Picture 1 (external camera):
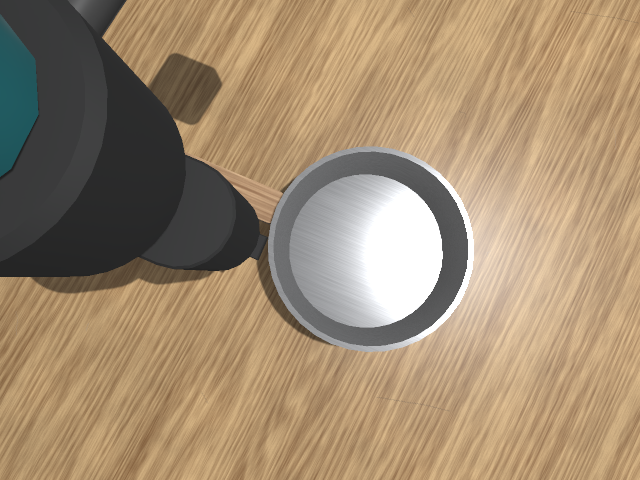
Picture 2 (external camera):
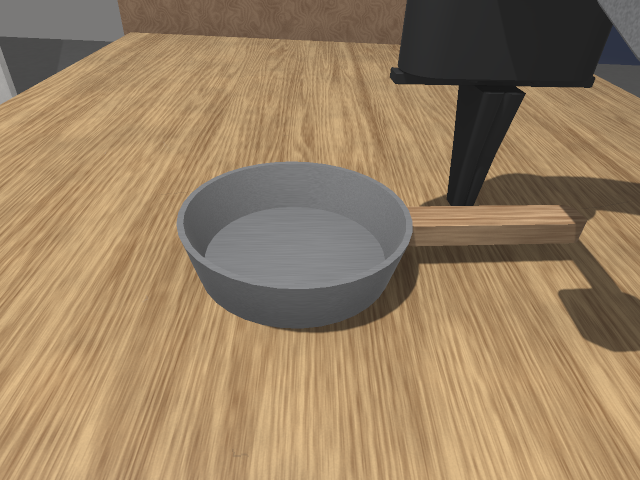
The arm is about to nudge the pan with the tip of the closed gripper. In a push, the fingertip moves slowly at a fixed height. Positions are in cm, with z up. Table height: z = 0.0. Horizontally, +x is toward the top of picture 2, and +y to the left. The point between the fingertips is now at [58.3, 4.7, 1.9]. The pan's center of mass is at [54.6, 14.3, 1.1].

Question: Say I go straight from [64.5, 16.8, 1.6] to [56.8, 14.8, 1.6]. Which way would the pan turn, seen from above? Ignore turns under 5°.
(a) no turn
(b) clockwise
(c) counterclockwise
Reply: a
